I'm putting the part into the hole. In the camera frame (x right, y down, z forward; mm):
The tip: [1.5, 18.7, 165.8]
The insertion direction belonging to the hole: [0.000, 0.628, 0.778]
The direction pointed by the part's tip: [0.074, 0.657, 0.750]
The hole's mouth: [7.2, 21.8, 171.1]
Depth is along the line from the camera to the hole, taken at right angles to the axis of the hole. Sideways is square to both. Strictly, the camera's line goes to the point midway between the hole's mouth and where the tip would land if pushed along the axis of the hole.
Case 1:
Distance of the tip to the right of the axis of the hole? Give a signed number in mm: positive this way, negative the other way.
-5.6

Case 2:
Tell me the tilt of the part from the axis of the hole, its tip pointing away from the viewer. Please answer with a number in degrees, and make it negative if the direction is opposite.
-2

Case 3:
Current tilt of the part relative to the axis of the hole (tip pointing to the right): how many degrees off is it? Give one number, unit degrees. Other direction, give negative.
4

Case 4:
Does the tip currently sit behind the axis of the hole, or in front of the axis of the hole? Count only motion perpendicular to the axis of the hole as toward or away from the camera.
in front
